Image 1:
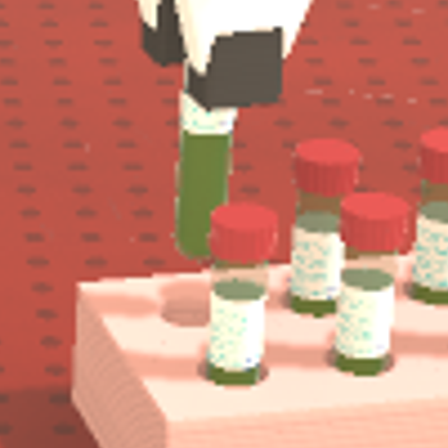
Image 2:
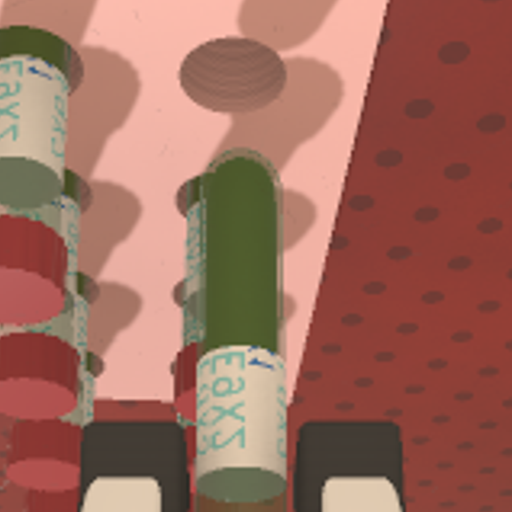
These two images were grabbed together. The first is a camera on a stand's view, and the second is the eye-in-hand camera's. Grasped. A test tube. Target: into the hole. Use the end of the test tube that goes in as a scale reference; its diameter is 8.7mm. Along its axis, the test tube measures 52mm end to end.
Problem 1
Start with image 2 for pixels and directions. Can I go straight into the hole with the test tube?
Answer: Yes. It's lined up and straight, so push it straight in.

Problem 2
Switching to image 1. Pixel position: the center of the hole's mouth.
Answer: [191, 312]

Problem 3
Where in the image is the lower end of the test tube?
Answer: [197, 258]

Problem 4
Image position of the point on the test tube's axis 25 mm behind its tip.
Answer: [206, 127]

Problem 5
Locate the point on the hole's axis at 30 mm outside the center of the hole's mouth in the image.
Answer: [202, 157]

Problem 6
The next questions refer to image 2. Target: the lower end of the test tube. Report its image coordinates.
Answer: [241, 158]

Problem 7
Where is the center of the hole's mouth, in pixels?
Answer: [232, 77]

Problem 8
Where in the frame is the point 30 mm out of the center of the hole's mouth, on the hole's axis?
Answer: [232, 313]

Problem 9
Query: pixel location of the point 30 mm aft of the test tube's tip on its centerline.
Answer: [241, 408]

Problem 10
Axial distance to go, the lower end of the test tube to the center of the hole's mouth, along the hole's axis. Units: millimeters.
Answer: 10 mm

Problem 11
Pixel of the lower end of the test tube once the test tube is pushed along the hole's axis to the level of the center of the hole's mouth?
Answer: [241, 82]

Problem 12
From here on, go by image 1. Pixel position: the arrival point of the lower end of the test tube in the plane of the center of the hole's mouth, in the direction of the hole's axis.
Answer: [193, 309]
